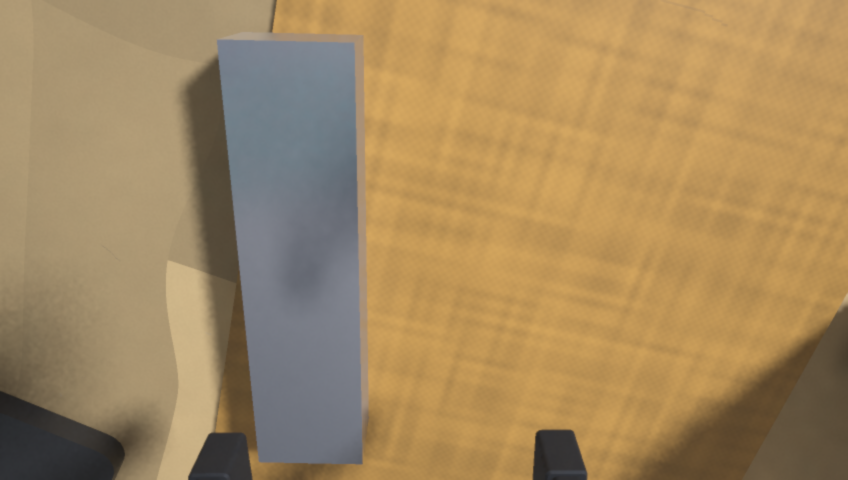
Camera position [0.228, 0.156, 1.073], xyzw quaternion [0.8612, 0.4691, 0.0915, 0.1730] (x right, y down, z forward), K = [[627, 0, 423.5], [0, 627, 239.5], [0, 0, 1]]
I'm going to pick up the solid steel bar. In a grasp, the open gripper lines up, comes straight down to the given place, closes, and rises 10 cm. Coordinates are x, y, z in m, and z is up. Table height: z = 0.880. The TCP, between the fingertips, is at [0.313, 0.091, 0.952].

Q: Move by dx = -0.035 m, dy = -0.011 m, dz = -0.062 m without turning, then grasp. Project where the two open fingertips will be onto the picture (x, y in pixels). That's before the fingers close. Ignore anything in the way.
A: [203, 262] and [418, 260]

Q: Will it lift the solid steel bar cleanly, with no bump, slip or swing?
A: Yes

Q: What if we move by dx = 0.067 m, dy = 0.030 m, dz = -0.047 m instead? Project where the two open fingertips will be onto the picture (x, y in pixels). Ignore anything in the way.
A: [482, 454] and [687, 452]

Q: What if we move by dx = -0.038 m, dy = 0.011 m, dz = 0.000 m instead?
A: [181, 320] and [494, 317]

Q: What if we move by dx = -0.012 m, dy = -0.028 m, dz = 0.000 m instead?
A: [129, 472] and [408, 470]
